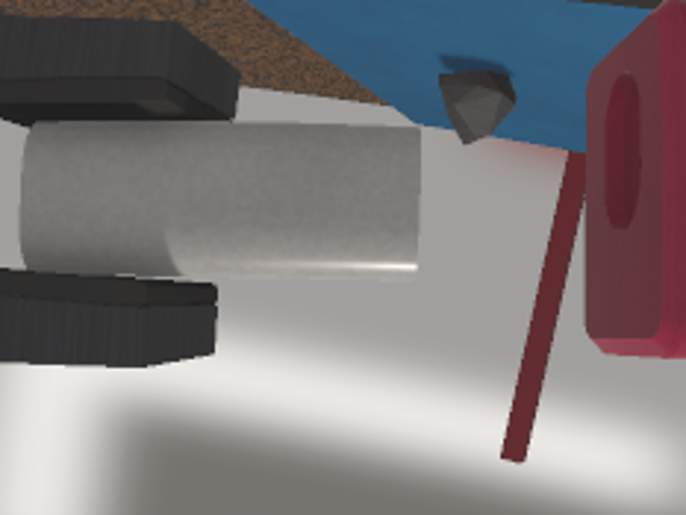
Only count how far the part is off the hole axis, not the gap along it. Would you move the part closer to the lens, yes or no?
No

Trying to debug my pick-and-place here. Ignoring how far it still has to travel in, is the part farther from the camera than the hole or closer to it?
Closer

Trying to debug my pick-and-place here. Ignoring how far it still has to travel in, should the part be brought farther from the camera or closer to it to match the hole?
Farther

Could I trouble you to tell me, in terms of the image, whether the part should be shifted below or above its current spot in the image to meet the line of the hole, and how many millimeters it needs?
Above, 7 mm
